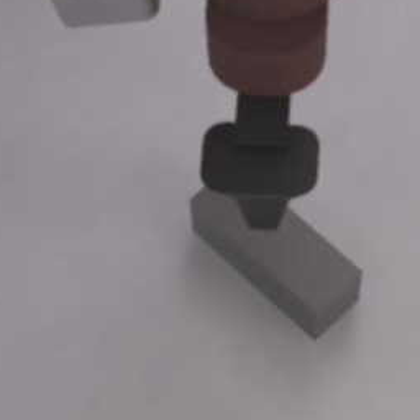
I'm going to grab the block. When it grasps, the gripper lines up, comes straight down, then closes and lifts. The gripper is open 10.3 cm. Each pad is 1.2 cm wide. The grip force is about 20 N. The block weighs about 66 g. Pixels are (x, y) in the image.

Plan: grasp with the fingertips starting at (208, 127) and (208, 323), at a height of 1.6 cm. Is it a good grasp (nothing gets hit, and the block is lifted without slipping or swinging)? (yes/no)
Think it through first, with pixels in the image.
Way in: clear.
The fingers overlap it by 1.5 cm from their tips.
They only catch its edge, so the first finger pushes it aside.
Answer: no
